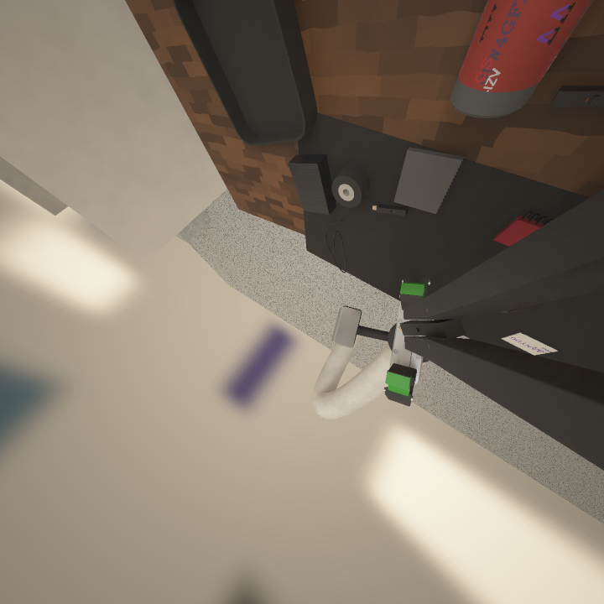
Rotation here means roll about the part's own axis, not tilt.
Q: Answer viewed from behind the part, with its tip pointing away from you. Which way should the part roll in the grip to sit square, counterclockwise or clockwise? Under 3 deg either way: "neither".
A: clockwise
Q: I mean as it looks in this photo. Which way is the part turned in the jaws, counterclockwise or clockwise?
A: counterclockwise
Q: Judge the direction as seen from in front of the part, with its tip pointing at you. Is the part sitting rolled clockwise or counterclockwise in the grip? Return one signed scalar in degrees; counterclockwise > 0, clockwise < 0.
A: -16
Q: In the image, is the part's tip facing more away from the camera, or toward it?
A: away
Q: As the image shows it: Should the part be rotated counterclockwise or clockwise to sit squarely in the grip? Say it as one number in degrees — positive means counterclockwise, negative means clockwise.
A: -16
